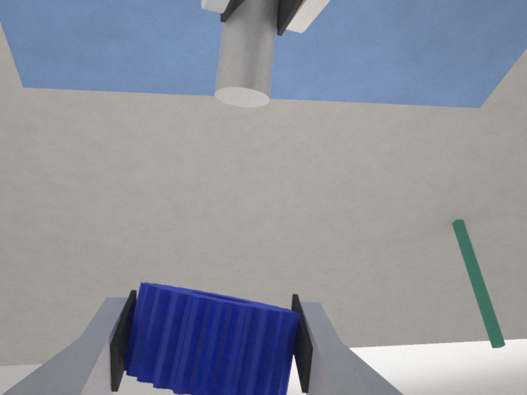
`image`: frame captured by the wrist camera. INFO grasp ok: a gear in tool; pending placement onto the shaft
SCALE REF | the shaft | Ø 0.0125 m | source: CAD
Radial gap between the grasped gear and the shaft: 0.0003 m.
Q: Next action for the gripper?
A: Tilt the gear's tail end 6 degrees right, pivoting on its leading end. Shift the gear 1.8 mm farther from the camera. Then push it straight on.
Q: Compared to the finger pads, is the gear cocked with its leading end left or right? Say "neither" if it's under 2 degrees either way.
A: Right
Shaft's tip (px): (242, 97)
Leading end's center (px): (221, 297)
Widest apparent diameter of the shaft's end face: 55 px
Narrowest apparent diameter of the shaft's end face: 19 px
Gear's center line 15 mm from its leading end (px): (206, 371)
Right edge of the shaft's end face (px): (269, 100)
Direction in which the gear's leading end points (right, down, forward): [0.19, -0.97, 0.17]
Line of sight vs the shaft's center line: 70 degrees
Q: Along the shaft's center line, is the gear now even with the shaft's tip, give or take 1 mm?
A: No
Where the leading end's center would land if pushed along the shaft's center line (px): (242, 95)
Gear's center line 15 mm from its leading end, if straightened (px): (213, 372)
